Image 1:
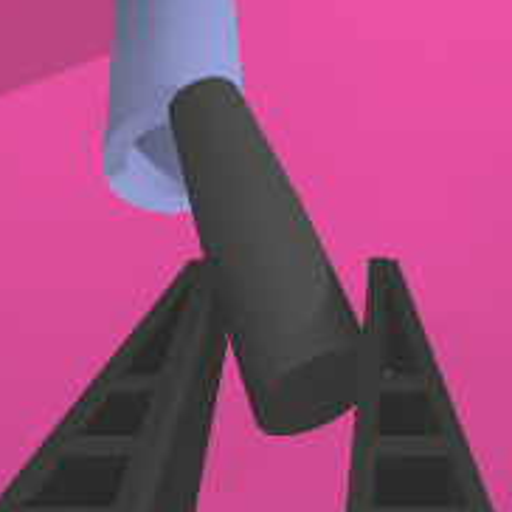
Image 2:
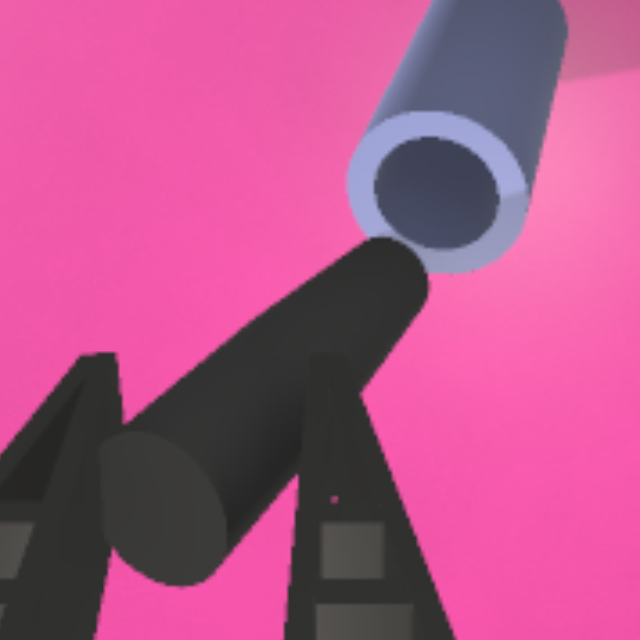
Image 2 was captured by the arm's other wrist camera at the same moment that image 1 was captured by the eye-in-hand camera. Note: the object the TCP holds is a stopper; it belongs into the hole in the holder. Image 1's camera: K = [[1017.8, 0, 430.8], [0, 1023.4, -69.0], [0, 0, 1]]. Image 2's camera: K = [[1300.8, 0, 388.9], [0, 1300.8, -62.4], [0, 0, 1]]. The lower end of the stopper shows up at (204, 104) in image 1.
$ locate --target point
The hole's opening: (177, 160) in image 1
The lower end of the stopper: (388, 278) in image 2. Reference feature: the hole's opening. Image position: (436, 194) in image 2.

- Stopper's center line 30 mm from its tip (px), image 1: (287, 314)
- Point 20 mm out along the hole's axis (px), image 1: (178, 291)
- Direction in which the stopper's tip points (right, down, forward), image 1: [-0.43, -0.56, 0.71]
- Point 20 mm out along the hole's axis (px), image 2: (390, 318)
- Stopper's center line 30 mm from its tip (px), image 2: (221, 443)
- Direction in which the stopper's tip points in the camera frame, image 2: [0.43, -0.19, 0.88]
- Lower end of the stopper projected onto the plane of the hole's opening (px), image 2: (391, 271)
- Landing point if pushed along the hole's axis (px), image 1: (204, 98)
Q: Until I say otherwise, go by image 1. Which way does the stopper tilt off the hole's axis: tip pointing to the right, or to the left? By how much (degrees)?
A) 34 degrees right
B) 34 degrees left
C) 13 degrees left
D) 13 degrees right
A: C
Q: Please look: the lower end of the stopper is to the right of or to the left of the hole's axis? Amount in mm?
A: Right, 3.4 mm
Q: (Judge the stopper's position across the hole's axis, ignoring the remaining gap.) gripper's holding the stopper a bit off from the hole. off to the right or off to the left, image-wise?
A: to the right
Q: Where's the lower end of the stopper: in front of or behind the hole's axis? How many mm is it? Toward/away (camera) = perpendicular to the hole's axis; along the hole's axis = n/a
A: In front, 9.5 mm
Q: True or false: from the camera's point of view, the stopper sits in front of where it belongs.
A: True
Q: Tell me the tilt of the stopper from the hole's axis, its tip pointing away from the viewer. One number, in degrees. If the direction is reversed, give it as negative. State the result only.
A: -5
